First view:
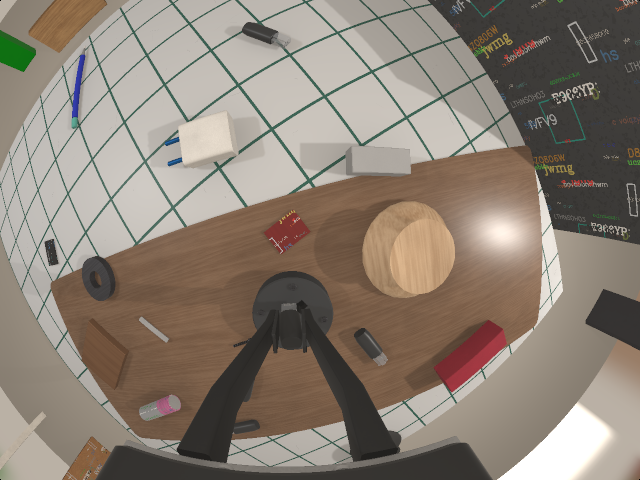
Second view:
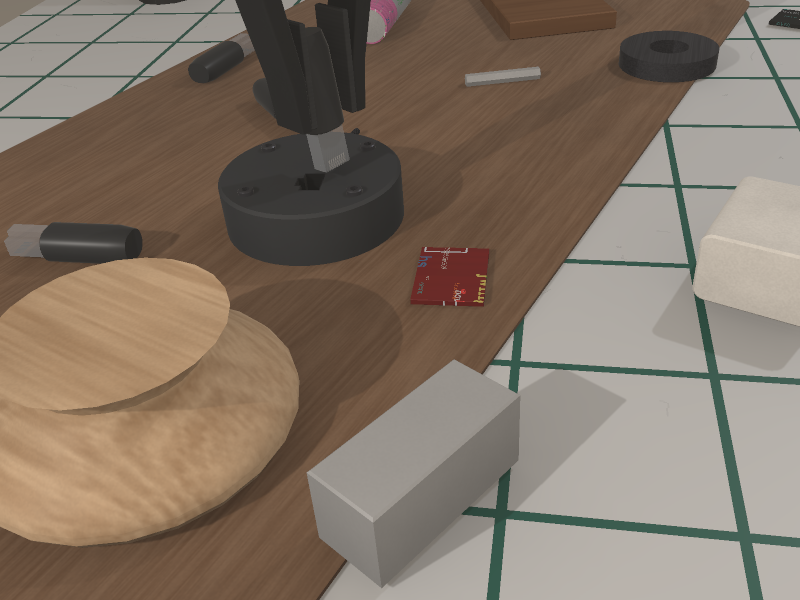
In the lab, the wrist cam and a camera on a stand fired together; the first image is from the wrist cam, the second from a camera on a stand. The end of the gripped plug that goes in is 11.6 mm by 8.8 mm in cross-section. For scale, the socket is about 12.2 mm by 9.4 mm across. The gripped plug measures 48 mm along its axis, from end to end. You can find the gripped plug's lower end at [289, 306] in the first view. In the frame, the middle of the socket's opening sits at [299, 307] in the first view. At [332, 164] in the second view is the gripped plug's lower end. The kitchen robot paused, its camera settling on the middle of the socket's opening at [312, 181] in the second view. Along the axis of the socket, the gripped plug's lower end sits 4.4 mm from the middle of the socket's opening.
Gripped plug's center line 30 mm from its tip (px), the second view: [314, 86]
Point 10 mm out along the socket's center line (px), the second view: [308, 157]

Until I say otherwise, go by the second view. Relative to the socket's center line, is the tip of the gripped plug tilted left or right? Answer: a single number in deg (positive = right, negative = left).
5

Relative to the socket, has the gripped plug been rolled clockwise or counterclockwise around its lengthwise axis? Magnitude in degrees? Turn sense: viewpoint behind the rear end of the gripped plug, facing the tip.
Clockwise, 39°

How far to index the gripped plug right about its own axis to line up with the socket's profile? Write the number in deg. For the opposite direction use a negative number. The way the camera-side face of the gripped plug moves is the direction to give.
39
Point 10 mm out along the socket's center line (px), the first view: [299, 312]
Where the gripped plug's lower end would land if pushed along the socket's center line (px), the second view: [333, 175]

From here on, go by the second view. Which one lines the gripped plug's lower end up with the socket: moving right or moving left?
Left

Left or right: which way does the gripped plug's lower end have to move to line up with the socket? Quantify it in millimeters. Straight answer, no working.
Left, 8.2 mm
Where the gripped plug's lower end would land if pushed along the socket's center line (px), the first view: [289, 304]
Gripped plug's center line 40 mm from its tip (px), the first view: [291, 335]

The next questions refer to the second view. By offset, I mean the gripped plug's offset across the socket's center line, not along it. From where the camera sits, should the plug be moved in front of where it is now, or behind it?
in front

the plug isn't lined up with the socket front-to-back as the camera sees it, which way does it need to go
forward, toward the camera

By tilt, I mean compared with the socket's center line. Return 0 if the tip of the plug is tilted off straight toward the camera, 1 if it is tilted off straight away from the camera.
0

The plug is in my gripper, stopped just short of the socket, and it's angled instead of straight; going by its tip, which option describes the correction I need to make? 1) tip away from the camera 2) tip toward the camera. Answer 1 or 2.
1
